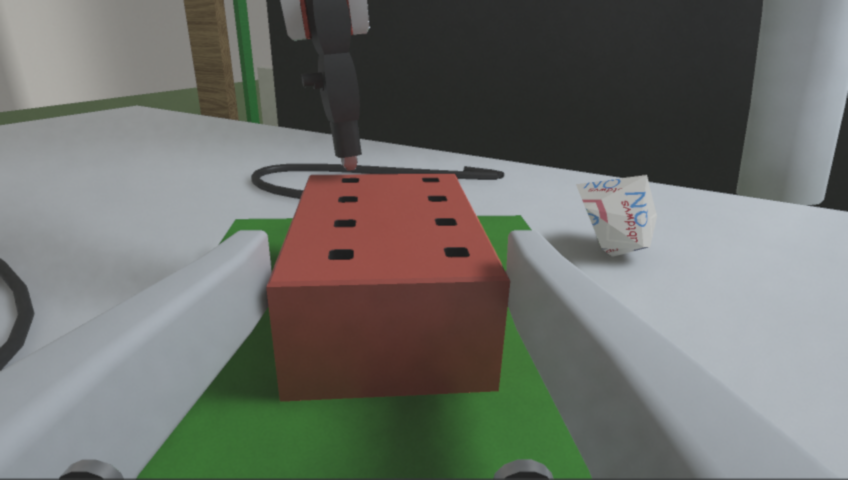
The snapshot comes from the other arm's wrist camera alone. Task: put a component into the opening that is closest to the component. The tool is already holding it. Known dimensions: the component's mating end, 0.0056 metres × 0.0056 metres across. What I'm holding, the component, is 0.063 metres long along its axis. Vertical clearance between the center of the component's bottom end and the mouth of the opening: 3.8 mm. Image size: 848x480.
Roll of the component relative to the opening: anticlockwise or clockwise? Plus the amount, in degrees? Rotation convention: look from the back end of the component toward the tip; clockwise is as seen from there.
Hard to tell from this view: probably between 2° clockwise and 31° anticlockwise. I'd look again from closer, or from another side.
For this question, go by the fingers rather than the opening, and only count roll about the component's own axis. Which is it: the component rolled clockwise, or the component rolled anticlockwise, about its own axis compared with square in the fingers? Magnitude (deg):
Can't tell exactly from this view: probably between 3° anticlockwise and 36° anticlockwise. A closer look or another angle would help.
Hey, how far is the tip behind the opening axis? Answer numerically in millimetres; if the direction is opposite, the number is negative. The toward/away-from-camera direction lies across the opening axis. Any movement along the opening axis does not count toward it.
2
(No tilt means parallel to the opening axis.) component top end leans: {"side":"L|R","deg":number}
{"side":"L","deg":6}
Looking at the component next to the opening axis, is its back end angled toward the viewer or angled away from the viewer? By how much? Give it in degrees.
away, 6°
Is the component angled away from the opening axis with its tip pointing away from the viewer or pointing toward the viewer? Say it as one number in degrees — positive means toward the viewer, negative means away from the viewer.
6
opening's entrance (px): [350, 180]
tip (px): [350, 169]
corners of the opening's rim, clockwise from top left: [342, 177], [359, 177], [358, 182], [341, 182]
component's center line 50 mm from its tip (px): [329, 29]
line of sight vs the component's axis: 80°
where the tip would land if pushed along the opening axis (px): [350, 179]
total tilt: 8°
